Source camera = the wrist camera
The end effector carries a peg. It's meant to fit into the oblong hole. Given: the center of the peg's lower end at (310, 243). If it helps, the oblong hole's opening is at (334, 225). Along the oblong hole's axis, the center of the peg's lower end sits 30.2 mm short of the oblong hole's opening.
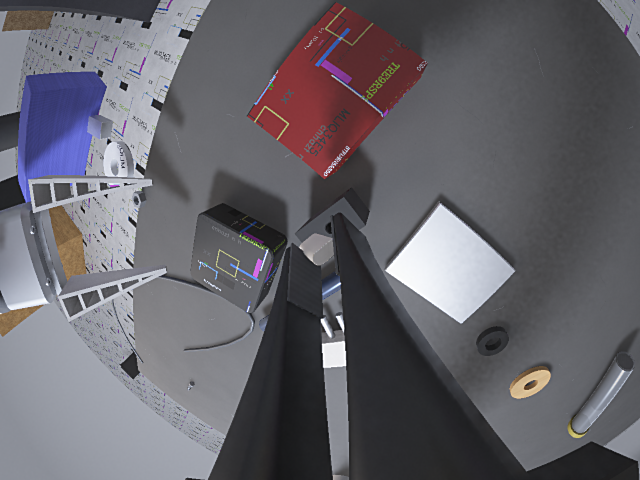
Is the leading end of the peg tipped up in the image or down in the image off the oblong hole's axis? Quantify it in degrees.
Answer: 18 deg down

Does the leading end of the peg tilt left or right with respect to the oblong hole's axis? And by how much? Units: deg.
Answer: 26 deg left

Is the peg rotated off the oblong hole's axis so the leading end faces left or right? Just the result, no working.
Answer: left

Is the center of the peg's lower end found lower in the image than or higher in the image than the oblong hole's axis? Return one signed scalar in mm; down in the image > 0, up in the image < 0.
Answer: -3

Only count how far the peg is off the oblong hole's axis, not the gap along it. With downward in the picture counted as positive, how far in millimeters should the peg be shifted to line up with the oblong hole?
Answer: +3 mm
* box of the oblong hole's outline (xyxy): [325, 217, 344, 233]
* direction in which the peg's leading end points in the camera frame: [-0.19, -0.11, 0.98]
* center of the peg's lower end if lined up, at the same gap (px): (317, 252)
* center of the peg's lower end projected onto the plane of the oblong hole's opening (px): (329, 217)
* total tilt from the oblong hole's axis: 32 deg
